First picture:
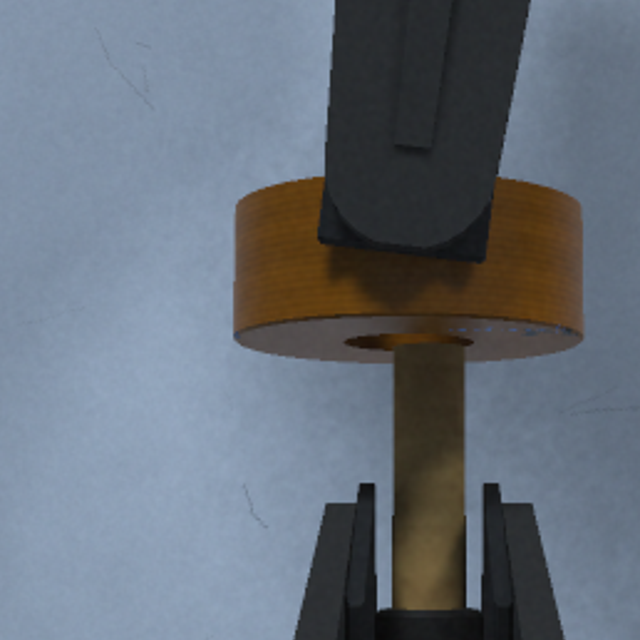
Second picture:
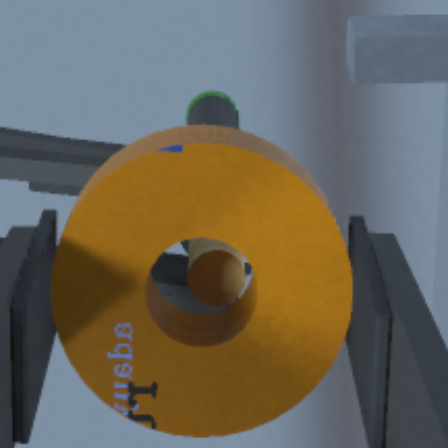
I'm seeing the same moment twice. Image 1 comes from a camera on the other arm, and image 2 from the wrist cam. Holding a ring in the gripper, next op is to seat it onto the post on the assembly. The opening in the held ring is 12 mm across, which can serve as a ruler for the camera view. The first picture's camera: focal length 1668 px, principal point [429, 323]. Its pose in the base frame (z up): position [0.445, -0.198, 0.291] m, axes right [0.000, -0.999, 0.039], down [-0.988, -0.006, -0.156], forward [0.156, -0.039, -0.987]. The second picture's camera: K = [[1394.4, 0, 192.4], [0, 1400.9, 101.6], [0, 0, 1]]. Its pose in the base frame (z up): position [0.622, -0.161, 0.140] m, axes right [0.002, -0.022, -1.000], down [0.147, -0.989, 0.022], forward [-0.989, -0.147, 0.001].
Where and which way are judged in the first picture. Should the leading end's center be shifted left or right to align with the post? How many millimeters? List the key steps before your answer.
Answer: Leading end at [408, 342], post at [429, 347]
Gap along the axis ≈ 0.2 mm
Pushed straight on, it lands at [408, 345]
Its miss has a component of 20.4 px left
Scale that way ≈ 10.83 px/mm
Offset = 20.4 / 10.83 = 1.9 mm
So: 1.9 mm right
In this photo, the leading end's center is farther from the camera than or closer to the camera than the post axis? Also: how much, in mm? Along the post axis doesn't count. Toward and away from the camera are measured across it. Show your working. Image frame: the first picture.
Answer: The first picture: leading end at [408, 342], post at [429, 347]
The second picture: leading end at [201, 262], post at [216, 278]
Let g be the gap along the axis, d the offset away from the first picture's camera, and s the offset to the right in the first picture
s ≈ -1.9 mm
In the first picture it looks 0.4 mm out along the axis: 0.99 g - 0.13 d = 0.4
In the second picture it looks -1.7 mm across the axis (right is positive): 1.0 d - 0.04 s = -1.7
Solving: g = 0.2 mm, d = -1.8 mm
So: 1.8 mm closer
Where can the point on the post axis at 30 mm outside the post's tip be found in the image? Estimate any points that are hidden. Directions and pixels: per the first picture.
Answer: [429, 34]
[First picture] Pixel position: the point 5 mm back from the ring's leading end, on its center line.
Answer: [408, 288]
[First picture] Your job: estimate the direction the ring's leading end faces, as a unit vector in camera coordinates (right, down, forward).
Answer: [0.00, 0.99, -0.15]
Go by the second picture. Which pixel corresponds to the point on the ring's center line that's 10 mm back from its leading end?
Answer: [201, 287]
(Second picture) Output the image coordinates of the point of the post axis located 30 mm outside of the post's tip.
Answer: [218, 365]
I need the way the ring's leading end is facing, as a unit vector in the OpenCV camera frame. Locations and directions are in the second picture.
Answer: [0.01, -0.15, 0.99]
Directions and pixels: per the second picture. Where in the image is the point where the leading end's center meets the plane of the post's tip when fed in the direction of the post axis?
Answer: [201, 262]
